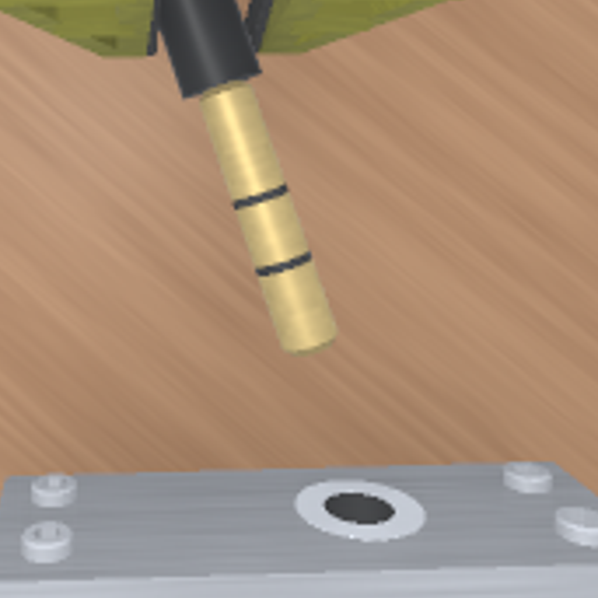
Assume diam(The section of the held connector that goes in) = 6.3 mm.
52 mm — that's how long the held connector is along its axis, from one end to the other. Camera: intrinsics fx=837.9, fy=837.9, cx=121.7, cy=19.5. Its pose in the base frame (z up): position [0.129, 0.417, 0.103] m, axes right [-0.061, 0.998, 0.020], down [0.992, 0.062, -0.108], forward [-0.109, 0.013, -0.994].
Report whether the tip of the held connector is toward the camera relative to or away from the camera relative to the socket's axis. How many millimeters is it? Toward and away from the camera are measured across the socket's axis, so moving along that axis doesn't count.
6.6 mm away

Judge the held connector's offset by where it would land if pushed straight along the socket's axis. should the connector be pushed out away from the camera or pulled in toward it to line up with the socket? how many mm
pulled in toward the camera, 6.6 mm

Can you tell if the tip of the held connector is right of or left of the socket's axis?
Left

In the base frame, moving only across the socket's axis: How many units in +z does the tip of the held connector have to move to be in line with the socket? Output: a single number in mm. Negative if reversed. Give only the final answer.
7.4

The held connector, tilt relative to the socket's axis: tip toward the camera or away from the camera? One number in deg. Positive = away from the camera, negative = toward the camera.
-1

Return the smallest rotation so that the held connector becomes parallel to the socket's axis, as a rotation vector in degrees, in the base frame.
[0, 5, -17]

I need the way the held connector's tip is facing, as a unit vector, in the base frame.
[0.93, 0.36, 0.08]

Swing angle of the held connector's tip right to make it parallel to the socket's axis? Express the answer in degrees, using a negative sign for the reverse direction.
-17

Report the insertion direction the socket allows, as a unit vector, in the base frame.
[1.00, 0.08, 0.00]

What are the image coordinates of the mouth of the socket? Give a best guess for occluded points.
[358, 508]

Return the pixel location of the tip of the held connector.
[312, 348]

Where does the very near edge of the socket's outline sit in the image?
[360, 524]

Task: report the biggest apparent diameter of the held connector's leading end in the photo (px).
41

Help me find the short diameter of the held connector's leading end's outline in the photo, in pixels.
10

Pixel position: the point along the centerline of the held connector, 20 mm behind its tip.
[251, 170]

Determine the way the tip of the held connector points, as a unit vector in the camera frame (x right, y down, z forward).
[0.31, 0.94, -0.18]

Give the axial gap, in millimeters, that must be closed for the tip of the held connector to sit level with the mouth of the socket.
13.1 mm

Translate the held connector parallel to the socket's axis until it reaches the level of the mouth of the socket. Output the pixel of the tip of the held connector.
[318, 476]

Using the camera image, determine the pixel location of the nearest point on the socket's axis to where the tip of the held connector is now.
[352, 369]

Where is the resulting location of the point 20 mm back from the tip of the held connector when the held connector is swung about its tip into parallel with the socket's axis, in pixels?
[305, 161]

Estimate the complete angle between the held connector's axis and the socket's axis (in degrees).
17
